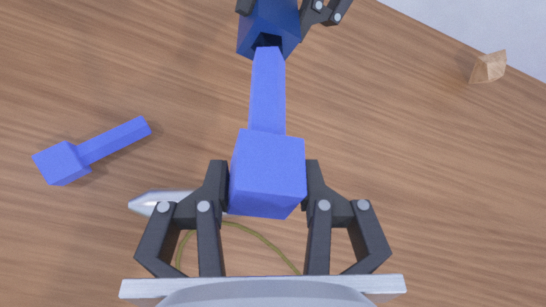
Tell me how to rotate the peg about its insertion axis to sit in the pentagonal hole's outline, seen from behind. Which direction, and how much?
Clockwise, 17 degrees

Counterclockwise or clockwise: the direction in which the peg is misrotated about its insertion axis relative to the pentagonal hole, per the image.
counterclockwise

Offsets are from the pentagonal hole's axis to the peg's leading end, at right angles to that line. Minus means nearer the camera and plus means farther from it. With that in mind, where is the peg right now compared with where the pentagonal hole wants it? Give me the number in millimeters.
+3 mm

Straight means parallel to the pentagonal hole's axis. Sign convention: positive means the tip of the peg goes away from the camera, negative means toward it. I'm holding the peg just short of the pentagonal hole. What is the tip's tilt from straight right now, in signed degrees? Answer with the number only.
-2

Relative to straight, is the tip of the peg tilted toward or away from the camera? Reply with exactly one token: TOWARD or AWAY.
TOWARD

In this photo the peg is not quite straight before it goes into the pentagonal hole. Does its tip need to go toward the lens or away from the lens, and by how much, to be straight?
Away from the lens, 2°
